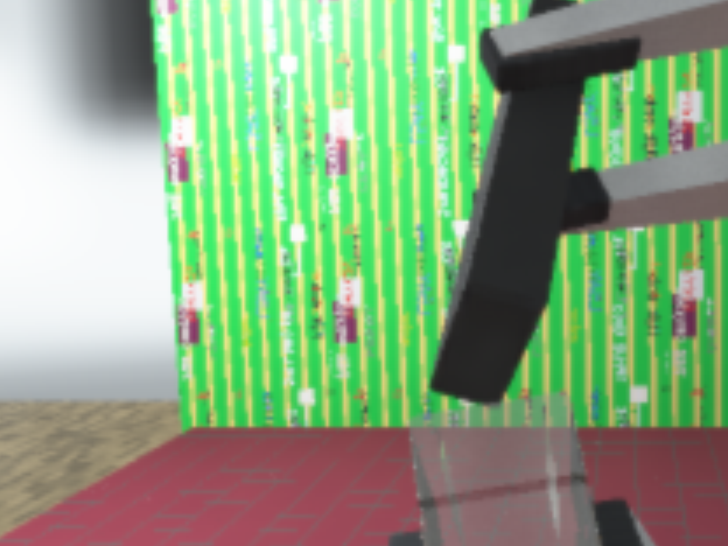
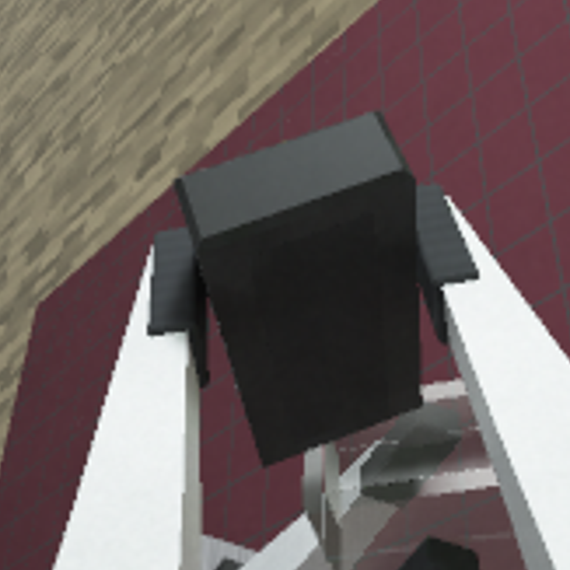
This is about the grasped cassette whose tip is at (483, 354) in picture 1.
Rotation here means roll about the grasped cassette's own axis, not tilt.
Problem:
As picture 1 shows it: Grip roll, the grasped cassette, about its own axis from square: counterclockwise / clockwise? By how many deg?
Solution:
clockwise, 11.0 deg

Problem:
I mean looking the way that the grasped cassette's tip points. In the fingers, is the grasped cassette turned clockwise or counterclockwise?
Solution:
counterclockwise

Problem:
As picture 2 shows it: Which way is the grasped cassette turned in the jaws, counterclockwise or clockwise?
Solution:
counterclockwise
